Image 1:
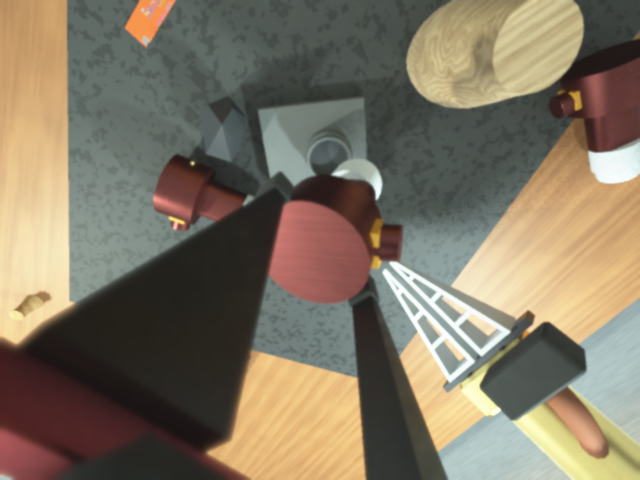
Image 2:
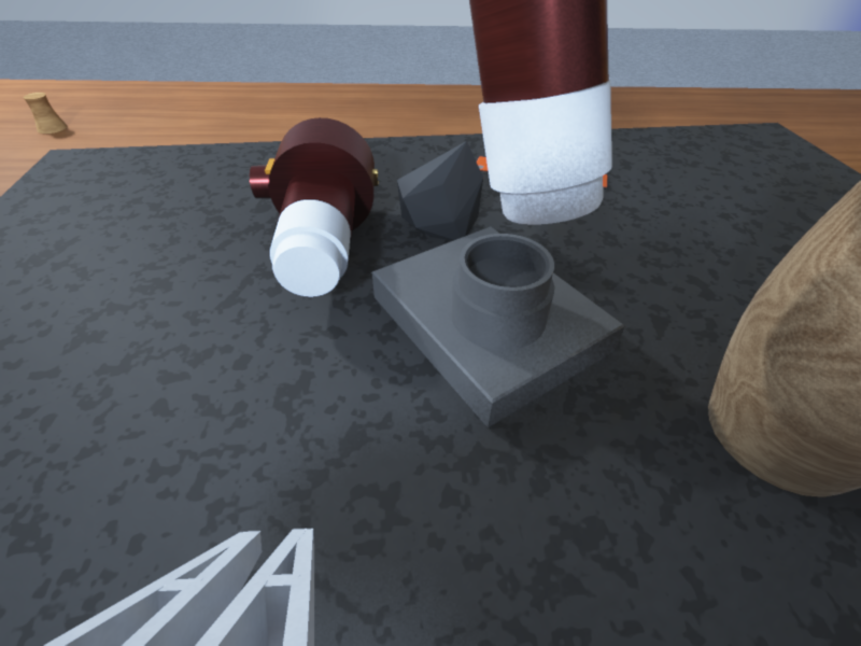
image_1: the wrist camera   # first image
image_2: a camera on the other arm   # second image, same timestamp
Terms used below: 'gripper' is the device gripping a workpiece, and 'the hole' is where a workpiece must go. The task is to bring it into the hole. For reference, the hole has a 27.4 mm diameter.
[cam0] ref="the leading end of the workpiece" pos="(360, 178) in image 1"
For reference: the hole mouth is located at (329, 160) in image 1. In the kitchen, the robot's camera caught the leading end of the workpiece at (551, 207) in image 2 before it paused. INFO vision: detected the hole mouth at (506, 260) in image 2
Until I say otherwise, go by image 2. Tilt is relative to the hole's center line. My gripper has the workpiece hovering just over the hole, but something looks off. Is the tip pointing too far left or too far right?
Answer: Too far right.
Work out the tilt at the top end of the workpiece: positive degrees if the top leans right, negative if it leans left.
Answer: -16°
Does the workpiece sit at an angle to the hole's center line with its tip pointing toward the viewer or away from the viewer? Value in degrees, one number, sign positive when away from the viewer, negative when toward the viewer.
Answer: -12
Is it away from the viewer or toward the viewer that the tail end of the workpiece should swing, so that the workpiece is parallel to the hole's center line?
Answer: toward
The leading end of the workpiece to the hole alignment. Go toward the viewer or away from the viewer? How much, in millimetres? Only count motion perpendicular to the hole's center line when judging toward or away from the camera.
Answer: 16.8 mm away
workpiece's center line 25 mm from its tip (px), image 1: (350, 193)
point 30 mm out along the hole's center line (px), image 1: (330, 172)
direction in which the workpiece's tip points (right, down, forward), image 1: [0.33, -0.52, 0.79]
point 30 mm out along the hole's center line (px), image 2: (519, 180)
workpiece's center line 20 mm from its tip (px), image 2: (545, 130)
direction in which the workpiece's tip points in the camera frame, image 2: [0.21, 0.85, 0.48]
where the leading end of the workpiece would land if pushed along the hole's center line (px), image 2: (532, 295)
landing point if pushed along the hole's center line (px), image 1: (355, 165)
